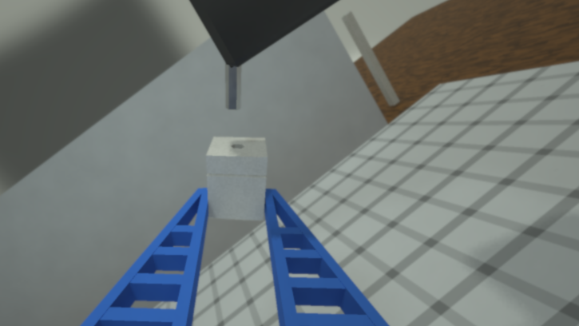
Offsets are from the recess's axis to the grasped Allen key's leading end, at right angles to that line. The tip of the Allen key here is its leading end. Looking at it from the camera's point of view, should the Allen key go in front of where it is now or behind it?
behind
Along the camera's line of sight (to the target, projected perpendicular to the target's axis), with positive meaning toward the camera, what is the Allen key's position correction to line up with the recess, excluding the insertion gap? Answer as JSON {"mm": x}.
{"mm": -8}
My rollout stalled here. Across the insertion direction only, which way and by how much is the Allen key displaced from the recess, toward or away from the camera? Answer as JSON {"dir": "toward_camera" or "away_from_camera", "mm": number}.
{"dir": "toward_camera", "mm": 8}
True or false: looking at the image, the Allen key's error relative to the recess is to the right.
False
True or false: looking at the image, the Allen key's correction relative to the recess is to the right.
True
